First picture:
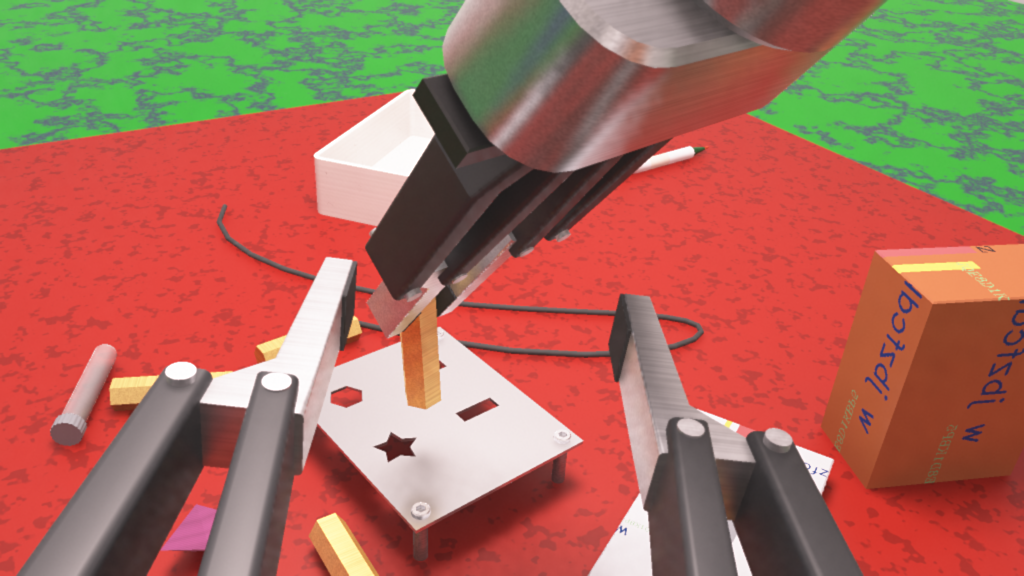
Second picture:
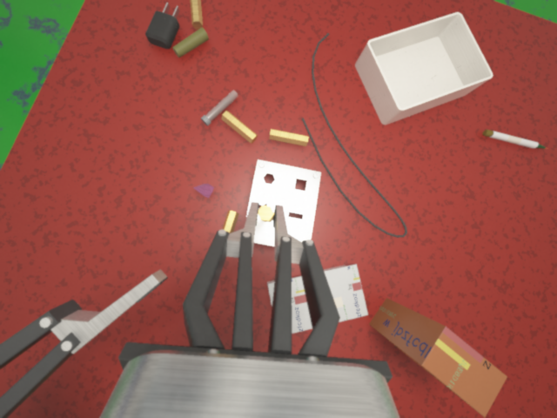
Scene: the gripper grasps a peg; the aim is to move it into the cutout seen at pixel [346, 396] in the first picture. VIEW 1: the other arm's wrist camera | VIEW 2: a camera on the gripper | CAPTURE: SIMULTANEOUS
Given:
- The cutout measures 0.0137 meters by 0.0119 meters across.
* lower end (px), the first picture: (423, 396)
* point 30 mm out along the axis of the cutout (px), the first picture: (342, 331)
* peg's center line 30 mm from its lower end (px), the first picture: (418, 327)
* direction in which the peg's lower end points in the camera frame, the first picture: [-0.01, 0.81, 0.59]
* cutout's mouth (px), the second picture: (269, 178)
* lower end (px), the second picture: (268, 216)
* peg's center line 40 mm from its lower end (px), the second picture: (266, 213)
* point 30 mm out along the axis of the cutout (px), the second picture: (271, 171)
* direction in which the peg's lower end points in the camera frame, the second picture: [0.02, 0.10, 0.99]
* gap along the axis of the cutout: 26.1 mm
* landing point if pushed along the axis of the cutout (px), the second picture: (266, 218)
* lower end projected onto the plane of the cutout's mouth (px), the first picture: (423, 454)

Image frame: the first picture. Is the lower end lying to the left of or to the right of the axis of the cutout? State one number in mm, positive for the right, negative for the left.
+27.4

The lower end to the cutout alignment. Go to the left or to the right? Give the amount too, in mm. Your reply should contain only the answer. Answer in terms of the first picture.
left, 27.4 mm

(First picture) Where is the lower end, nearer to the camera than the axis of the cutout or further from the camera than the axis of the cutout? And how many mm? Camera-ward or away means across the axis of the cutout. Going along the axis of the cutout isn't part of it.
nearer, 35.2 mm

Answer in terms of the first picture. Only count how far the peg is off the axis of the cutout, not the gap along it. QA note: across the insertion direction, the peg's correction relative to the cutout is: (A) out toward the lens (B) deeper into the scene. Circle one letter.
B

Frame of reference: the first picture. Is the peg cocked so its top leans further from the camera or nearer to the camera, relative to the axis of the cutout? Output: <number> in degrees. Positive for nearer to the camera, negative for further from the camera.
+4.7

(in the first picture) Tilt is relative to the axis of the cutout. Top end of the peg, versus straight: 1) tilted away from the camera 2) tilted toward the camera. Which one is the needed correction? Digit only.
1

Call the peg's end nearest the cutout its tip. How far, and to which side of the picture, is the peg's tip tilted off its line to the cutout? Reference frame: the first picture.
3.4° to the right

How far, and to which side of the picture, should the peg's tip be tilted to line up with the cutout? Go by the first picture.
3.4° to the left
